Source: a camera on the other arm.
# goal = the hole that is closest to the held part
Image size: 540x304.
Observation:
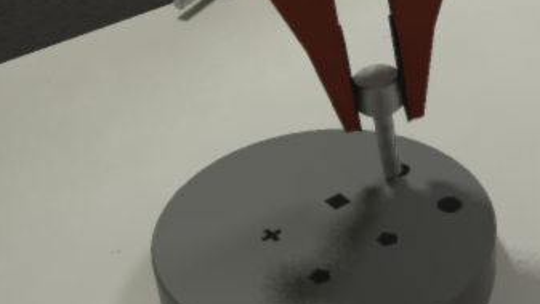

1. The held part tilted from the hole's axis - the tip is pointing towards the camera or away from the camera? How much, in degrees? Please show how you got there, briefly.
Tip at [392, 172]
30 mm back along its center line: [378, 93]
If it were straight, that would be at [388, 92]
The difference has a component of 0.6 px towards the camera
At about 1.75 px/mm, that's 0.6 / 1.75 = 0.3 mm
Its back end leans asin(0.3 / 30) = 1° that way, so its tip points away from the camera
Final answer: 1° away
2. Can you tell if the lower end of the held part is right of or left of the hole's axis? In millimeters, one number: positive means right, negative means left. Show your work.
Tip at [392, 172], hole at [398, 169]
Gap along the axis ≈ 1.8 mm
Pushed straight in, it lands at [392, 176]
Its miss has a component of 6.4 px left
Scale that way ≈ 3.13 px/mm
Offset = 6.4 / 3.13 = 2.0 mm
Final answer: -2.0
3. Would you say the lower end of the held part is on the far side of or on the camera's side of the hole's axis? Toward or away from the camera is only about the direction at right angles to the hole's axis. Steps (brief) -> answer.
Tip at [392, 172], hole at [398, 169]
Gap along the axis ≈ 1.8 mm
Pushed straight in, it lands at [392, 176]
Its miss has a component of 6.7 px towards the camera
Scale that way ≈ 1.84 px/mm
Offset = 6.7 / 1.84 = 3.6 mm
Final answer: camera's side
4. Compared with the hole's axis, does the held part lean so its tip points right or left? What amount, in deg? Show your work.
Tip at [392, 172]
30 mm back along its center line: [378, 93]
If it were straight, that would be at [388, 92]
The difference has a component of 9.7 px left
At about 3.32 px/mm, that's 9.7 / 3.32 = 2.9 mm
Its back end leans asin(2.9 / 30) = 6° that way, so its tip points right
Final answer: 6° right
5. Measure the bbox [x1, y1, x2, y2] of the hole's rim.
[387, 163, 410, 176]
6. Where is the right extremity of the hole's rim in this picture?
[410, 169]
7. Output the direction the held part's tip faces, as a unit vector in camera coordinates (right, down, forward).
[0.13, 0.80, 0.58]
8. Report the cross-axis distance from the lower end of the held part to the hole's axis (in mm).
4.2
